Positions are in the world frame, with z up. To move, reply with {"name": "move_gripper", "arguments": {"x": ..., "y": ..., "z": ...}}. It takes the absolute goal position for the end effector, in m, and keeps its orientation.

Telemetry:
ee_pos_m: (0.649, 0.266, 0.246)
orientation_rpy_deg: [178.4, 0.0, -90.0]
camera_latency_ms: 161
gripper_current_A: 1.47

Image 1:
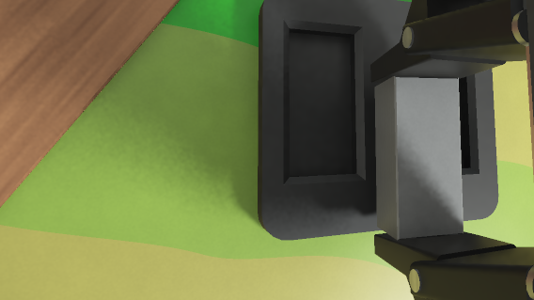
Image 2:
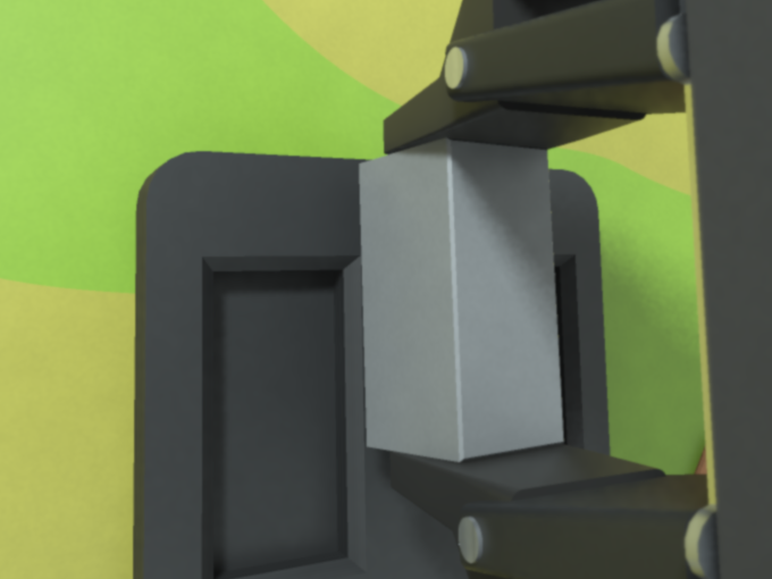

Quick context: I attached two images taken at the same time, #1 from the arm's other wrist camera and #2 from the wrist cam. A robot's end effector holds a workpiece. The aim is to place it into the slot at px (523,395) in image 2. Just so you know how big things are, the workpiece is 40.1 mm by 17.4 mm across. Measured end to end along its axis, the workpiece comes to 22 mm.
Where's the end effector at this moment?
(0.649, 0.266, 0.246)

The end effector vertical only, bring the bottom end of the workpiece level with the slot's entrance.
{"name": "move_gripper", "arguments": {"x": 0.649, "y": 0.266, "z": 0.241}}

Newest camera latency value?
161 ms

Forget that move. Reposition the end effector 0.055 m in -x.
{"name": "move_gripper", "arguments": {"x": 0.594, "y": 0.266, "z": 0.246}}
